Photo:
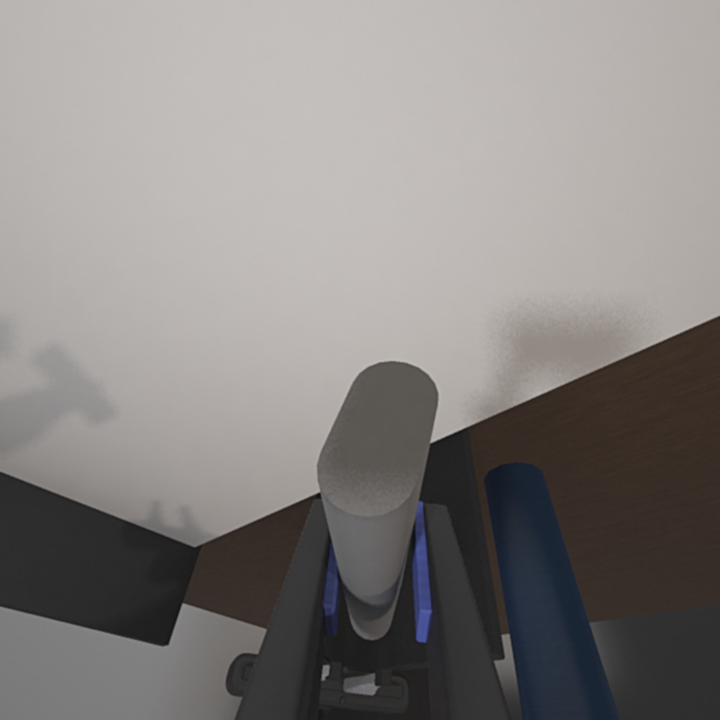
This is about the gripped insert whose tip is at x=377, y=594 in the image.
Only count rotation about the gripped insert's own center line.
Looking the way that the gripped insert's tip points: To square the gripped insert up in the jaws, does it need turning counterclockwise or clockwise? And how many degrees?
Counterclockwise, 16.3°
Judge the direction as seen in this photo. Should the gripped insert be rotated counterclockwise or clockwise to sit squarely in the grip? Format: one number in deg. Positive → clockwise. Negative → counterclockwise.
-16.3
